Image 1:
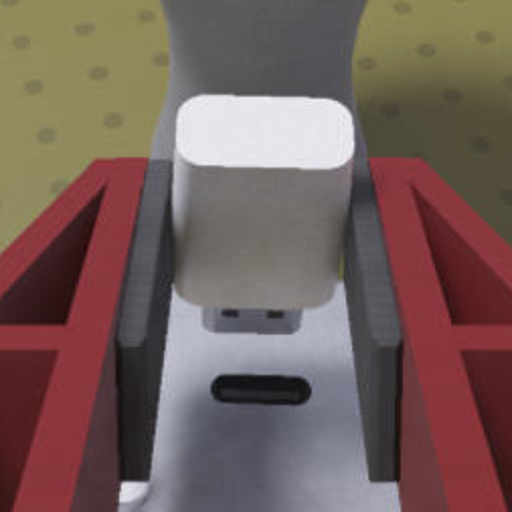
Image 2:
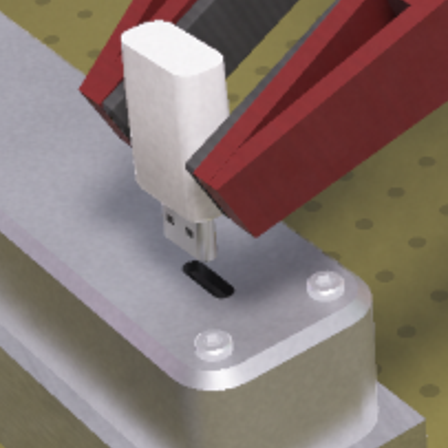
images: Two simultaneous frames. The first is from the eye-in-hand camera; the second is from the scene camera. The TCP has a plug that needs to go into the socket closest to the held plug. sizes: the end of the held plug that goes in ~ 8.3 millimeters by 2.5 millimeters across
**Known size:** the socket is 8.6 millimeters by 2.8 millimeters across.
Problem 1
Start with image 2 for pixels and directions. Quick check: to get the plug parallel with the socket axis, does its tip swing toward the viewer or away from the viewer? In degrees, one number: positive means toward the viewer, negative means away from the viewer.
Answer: -2.6
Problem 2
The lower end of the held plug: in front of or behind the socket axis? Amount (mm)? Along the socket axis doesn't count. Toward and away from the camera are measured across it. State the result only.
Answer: 2.0 mm in front
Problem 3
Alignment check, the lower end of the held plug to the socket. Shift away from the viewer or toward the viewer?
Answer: Away
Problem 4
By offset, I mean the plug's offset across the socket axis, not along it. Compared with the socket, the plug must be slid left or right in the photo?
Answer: Right
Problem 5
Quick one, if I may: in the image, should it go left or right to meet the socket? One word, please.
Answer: right
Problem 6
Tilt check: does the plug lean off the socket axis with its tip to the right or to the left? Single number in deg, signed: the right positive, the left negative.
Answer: -1.4
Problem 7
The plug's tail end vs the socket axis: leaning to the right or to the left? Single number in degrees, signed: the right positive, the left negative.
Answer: 1.4
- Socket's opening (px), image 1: (260, 389)
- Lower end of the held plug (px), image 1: (251, 322)
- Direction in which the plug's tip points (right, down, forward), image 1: [-0.03, 0.73, 0.69]
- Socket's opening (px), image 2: (208, 279)
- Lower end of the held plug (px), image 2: (191, 246)
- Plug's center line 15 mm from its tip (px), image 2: (179, 132)
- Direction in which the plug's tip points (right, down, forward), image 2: [0.00, 0.76, 0.65]
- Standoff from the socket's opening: 6.6 mm
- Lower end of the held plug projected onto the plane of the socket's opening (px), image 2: (197, 291)
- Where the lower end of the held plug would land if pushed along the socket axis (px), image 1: (250, 365)
